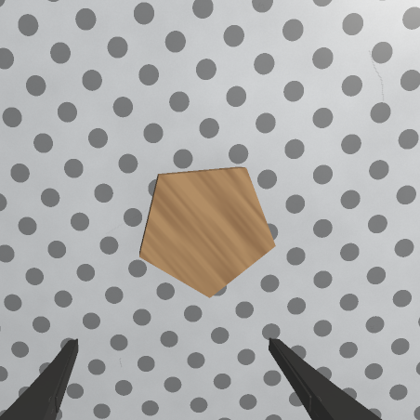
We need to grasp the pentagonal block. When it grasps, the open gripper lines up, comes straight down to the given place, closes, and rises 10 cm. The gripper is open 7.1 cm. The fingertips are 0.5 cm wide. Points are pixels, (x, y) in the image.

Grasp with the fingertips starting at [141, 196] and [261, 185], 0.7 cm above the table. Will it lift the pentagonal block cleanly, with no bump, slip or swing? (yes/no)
yes
